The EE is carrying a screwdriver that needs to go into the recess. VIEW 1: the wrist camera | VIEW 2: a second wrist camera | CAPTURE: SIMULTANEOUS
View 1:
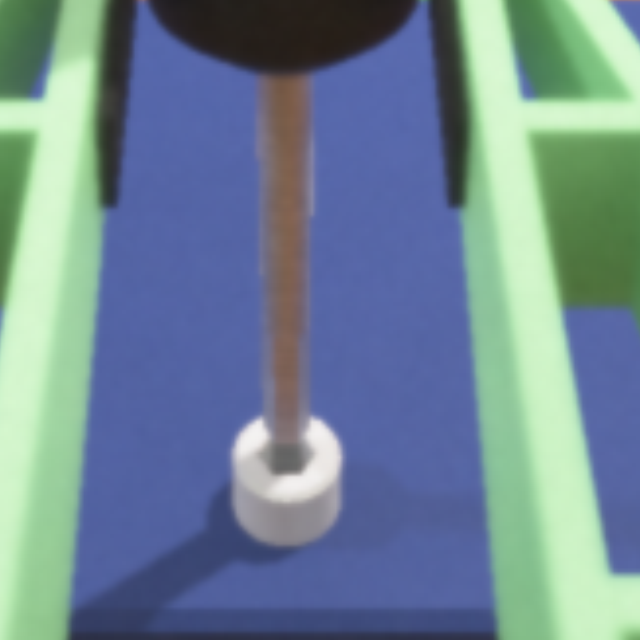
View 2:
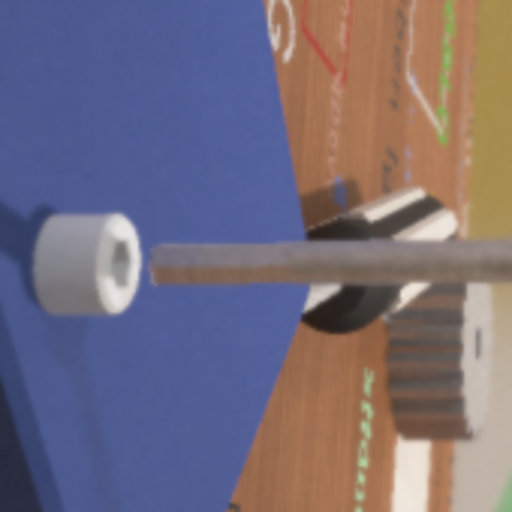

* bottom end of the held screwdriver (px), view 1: (286, 428)
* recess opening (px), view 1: (286, 452)
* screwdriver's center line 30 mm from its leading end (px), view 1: (283, 75)
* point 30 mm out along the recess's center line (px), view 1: (287, 106)
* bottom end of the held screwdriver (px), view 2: (155, 264)
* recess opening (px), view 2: (122, 264)
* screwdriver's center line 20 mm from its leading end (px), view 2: (432, 261)
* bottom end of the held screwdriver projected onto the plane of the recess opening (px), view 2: (122, 264)
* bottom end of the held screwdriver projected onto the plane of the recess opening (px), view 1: (286, 453)

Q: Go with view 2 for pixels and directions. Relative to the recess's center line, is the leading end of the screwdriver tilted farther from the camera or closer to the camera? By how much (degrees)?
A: farther, 0.2 degrees

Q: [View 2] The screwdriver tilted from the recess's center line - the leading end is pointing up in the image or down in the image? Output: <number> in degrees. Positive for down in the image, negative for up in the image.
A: 0.3

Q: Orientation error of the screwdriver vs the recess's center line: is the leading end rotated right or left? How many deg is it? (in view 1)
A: right, 0.4 degrees
